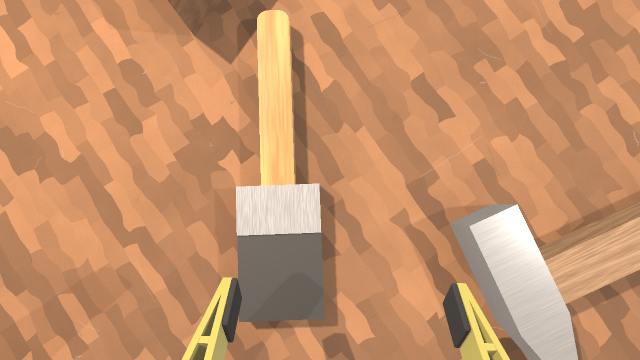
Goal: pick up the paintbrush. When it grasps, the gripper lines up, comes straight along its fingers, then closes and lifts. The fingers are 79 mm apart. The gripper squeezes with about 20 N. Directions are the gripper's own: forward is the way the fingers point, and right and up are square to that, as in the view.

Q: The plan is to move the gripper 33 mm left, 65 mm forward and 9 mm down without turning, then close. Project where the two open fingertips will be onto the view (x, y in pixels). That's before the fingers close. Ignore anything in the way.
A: (204, 188) and (351, 192)

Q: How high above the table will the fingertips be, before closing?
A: 11 mm

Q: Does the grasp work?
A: Yes
